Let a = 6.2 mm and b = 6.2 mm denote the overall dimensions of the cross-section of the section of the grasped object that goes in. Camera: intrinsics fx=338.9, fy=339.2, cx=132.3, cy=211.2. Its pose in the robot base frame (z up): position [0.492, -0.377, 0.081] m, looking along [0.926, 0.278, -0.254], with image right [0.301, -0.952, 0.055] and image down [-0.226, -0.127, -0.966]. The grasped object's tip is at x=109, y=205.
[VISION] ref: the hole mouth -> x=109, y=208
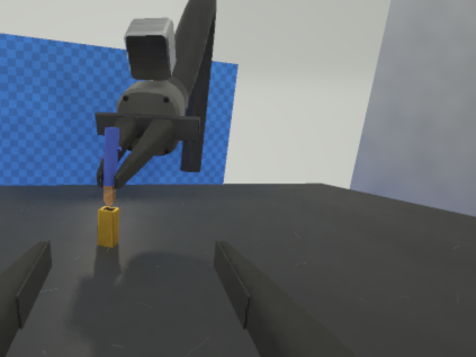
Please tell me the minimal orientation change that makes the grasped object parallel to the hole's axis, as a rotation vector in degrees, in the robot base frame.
[0, 0, 0]

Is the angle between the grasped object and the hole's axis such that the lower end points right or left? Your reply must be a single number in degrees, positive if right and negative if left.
0

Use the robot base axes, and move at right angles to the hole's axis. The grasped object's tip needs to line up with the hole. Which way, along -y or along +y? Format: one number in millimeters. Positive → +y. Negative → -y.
0

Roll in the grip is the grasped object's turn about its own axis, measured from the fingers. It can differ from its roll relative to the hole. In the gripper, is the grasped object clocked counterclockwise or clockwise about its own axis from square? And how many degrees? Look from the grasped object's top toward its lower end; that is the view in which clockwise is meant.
Unclear from this view: somewhere between 13° clockwise and 42° counterclockwise. A closer look or another angle would help.

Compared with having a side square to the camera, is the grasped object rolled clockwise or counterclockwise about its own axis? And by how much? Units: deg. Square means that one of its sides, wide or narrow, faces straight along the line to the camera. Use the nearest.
Unclear from this view: somewhere between 61° clockwise and 6° clockwise. I'd look again from closer, or from another side.

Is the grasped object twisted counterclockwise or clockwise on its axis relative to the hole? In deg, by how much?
Can't tell exactly from this view: somewhere between 37° clockwise and 18° counterclockwise. A closer look or another angle would help.

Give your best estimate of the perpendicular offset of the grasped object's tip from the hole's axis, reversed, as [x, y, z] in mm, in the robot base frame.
[0.0, 0.0, 0.0]

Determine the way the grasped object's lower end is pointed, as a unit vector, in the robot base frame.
[0.00, 0.00, -1.00]

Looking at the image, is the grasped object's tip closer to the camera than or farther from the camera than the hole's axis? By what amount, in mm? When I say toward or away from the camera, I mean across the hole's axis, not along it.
Can't tell exactly from this view: somewhere between 3 mm closer and 10 mm farther. I'd look again from closer, or from another side.

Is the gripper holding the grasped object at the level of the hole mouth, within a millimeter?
No

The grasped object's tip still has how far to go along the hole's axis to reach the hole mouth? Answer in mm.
3 mm

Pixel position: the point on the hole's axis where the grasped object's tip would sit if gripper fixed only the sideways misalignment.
x=109, y=205

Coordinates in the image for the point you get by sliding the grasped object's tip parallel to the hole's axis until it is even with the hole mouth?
x=109, y=208
